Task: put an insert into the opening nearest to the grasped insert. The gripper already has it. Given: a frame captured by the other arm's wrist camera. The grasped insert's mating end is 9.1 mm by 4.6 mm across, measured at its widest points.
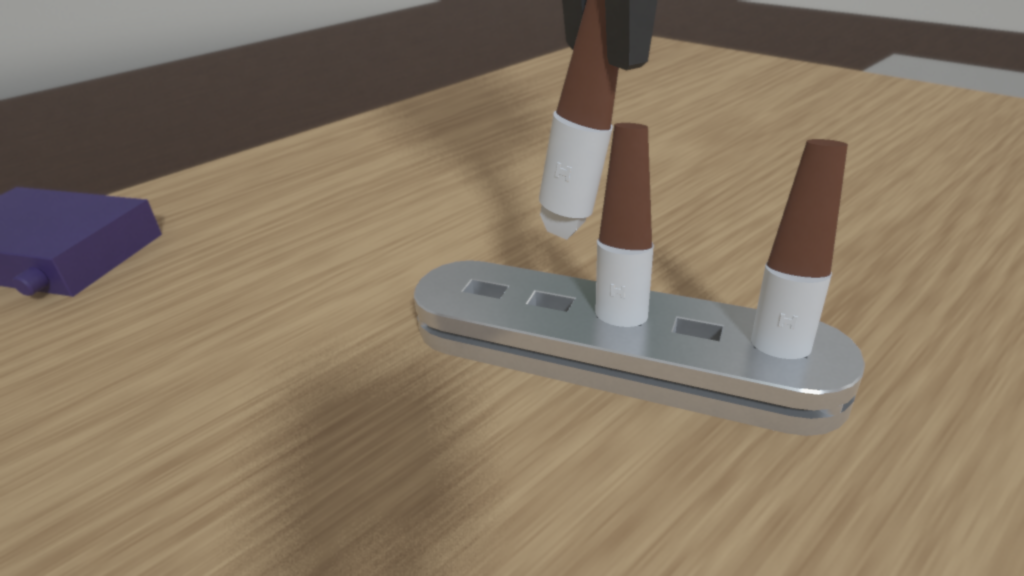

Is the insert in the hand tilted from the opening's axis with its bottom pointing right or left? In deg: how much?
left, 11°
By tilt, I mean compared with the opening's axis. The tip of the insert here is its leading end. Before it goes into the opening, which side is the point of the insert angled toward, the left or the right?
It's angled toward the left.
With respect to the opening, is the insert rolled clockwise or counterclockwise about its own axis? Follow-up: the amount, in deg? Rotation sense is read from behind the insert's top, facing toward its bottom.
clockwise, 9°
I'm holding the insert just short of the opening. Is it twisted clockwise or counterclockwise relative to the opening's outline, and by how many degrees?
Clockwise, 9 degrees.
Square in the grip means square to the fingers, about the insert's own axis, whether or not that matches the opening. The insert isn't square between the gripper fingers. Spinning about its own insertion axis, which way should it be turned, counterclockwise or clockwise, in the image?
clockwise
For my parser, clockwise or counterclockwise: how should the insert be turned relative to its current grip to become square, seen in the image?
clockwise
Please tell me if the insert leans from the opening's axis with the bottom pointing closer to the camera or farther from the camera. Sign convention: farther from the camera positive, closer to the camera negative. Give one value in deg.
3
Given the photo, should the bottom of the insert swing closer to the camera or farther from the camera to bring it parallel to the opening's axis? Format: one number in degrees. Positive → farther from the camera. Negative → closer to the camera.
-3
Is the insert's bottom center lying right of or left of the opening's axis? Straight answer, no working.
right
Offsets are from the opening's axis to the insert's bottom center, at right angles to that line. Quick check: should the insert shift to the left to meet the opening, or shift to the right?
It should shift to the left.
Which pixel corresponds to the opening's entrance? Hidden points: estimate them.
x=550, y=300
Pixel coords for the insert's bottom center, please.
x=559, y=233
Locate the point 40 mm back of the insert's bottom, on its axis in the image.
x=596, y=54
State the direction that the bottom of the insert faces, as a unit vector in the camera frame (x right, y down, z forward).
[-0.13, 0.79, 0.60]
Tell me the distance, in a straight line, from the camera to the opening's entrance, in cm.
16.2 cm
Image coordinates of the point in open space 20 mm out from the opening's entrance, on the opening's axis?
x=549, y=230
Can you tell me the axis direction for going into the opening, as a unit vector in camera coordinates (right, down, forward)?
[0.06, 0.83, 0.56]
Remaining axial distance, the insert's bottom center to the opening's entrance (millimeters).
21.1 mm
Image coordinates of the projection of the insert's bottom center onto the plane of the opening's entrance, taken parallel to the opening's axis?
x=560, y=308
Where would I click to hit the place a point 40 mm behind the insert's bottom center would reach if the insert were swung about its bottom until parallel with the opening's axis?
x=556, y=49
